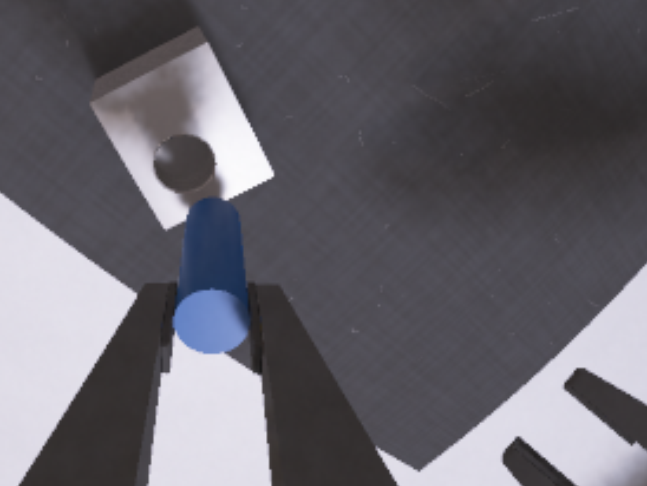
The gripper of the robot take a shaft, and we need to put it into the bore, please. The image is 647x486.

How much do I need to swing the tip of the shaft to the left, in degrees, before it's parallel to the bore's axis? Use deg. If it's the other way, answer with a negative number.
6
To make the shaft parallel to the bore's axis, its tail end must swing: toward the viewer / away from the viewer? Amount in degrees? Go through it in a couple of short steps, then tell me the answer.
Tip at (212,222)
50 mm back along its center line: (212,291)
If it were straight, that would be at (234,307)
The difference has a component of 19.0 px toward the viewer
At about 3.01 px/mm, that's 19.0 / 3.01 = 6.3 mm
Its tail end leans asin(6.3 / 50) = 7° that way, so its tip points away from the viewer
Final answer: away, 7°
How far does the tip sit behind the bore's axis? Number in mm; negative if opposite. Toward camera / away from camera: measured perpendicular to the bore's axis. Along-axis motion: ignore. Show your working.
Tip at (212,222), bore at (184,164)
Gap along the axis ≈ 12.8 mm
Pushed straight in, it lands at (208,206)
Its miss has a component of 46.0 px away from the viewer
Scale that way ≈ 2.57 px/mm
Offset = 46.0 / 2.57 = 17.9 mm
Final answer: 17.9
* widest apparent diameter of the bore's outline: 61 px
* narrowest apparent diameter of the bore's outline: 56 px
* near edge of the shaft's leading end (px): (207,197)
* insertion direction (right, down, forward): [-0.11, -0.33, 0.94]
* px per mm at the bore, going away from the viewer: 2.7
